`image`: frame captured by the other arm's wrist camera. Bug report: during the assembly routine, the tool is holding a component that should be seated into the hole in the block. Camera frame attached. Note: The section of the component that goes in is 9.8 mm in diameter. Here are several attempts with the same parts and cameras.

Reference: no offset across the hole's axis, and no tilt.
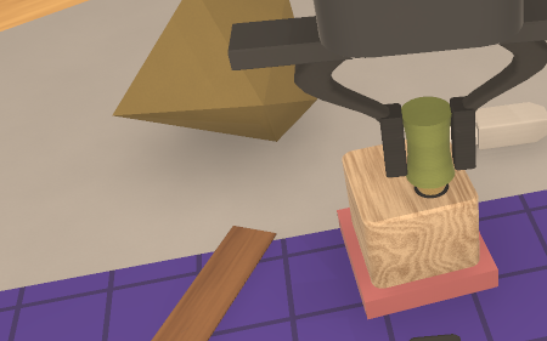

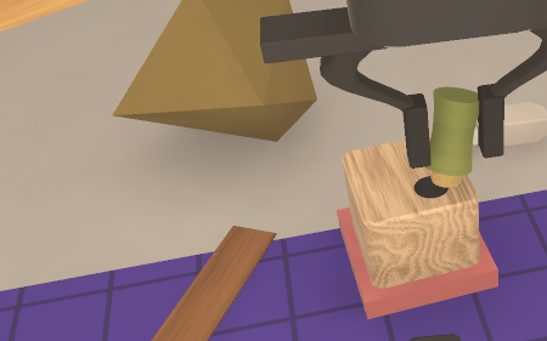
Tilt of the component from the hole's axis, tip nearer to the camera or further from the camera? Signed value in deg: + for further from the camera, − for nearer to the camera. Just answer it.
-17

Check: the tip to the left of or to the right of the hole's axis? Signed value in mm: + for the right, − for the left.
+4.5

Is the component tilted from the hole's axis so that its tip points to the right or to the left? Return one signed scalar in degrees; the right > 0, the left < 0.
-11
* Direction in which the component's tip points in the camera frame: [-0.15, 0.90, 0.42]

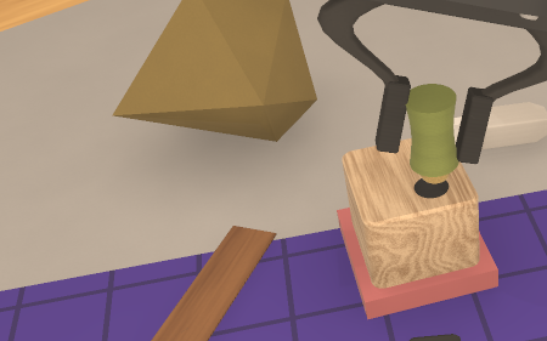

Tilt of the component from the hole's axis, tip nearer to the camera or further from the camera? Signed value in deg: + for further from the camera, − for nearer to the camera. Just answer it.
0

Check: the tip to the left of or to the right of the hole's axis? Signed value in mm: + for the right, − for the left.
+1.5

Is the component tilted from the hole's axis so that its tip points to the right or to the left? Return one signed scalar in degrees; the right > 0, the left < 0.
0
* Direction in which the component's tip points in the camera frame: [0.04, 0.74, 0.67]

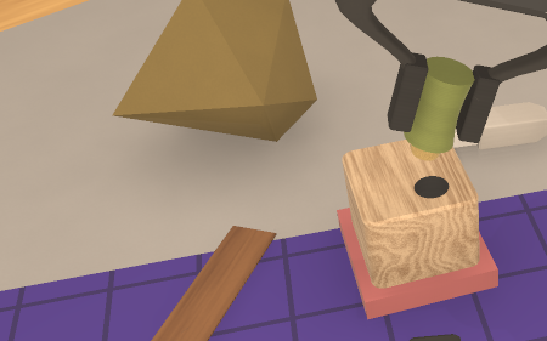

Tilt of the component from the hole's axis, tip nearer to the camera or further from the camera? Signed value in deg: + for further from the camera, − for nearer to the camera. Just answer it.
-3

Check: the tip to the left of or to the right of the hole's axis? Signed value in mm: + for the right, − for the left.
-1.4

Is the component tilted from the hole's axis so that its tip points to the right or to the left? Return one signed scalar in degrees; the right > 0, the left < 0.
-18
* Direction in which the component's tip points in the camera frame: [-0.27, 0.76, 0.59]

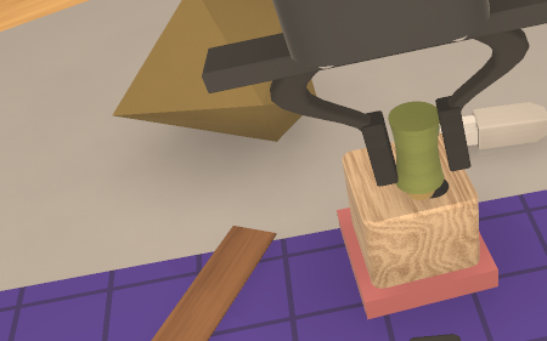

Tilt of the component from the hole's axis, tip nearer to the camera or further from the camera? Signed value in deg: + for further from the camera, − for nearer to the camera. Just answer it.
0

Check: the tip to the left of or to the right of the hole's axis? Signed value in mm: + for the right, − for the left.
-3.6

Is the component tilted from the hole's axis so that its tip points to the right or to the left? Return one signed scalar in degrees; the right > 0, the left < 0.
0
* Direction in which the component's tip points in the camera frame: [0.03, 0.74, 0.67]

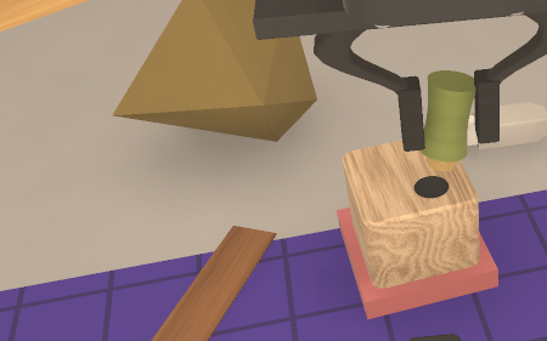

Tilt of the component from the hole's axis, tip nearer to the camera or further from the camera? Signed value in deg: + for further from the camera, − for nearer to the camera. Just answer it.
-9

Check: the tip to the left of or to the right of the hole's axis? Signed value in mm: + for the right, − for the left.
+3.4

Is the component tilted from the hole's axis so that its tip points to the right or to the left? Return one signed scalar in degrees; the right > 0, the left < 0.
-10
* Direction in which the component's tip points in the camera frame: [-0.13, 0.83, 0.54]

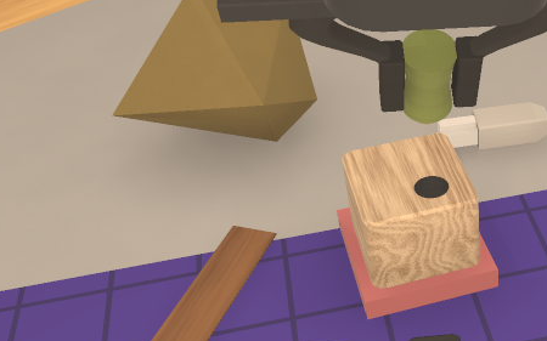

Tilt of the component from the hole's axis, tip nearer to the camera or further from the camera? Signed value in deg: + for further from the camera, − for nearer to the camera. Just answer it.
+20

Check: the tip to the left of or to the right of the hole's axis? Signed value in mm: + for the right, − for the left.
-0.1

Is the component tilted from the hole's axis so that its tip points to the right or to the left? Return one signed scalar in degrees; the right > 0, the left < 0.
-4
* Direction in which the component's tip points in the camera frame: [-0.06, 0.47, 0.88]

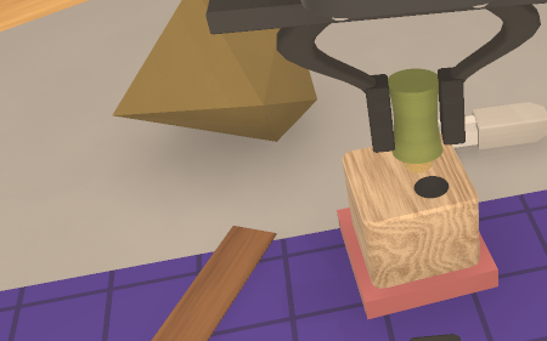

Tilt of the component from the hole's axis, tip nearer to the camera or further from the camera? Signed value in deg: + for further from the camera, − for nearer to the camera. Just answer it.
-6

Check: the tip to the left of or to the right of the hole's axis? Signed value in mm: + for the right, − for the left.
-3.5

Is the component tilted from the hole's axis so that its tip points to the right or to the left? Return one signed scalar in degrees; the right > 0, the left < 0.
-1
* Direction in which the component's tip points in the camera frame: [0.02, 0.81, 0.59]
